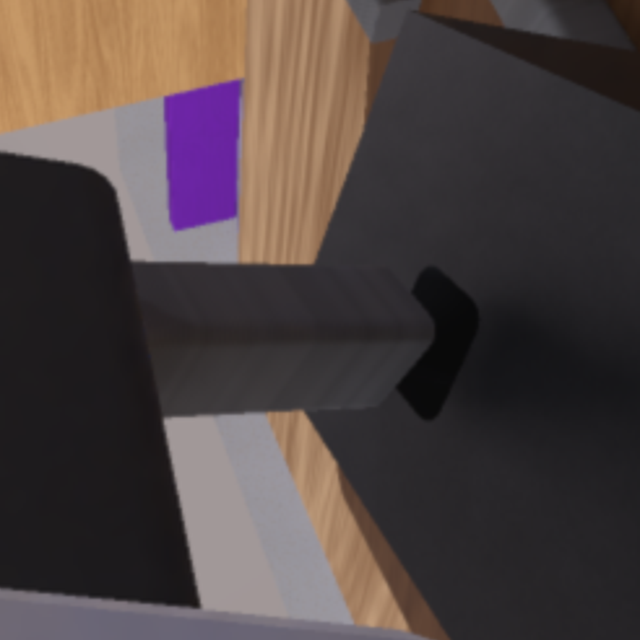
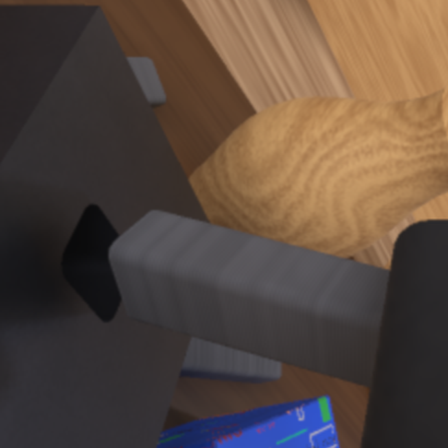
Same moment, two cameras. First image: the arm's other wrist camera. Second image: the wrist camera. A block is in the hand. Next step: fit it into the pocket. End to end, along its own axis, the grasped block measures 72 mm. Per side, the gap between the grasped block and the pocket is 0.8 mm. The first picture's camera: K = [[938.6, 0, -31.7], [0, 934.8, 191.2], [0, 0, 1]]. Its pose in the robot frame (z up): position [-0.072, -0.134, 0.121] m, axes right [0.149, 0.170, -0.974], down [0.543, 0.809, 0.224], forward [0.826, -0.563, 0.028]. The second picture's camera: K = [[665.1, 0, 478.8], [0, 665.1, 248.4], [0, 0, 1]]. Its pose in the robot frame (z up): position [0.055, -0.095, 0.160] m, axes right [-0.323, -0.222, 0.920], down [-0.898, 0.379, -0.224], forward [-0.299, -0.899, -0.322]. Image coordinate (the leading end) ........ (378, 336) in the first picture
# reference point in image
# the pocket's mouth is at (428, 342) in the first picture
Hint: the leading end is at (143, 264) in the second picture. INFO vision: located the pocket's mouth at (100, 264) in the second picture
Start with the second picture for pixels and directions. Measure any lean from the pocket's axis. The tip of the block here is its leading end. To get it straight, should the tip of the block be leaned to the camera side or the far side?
Lean it 8° to the camera side.
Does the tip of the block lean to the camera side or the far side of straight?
It leans to the far side, by 8°.
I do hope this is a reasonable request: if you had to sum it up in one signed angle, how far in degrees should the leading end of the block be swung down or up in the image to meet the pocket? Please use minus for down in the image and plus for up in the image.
-13°
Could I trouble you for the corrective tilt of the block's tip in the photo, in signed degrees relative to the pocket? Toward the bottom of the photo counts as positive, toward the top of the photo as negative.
+13°
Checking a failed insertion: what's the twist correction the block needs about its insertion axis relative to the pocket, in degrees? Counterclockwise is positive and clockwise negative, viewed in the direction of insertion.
15°
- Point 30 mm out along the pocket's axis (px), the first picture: (196, 311)
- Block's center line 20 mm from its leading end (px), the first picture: (244, 338)
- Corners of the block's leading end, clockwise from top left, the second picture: (103, 248), (157, 203), (176, 277), (129, 325)
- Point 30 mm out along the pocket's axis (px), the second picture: (294, 266)
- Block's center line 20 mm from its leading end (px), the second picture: (261, 296)
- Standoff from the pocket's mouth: 6.6 mm
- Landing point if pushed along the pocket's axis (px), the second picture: (100, 263)
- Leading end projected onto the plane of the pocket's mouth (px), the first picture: (428, 343)
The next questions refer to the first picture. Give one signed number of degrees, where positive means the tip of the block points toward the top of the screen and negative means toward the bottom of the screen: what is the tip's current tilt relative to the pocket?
6
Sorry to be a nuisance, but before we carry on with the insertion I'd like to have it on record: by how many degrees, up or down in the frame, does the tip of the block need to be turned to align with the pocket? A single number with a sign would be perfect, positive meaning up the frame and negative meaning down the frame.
-6°
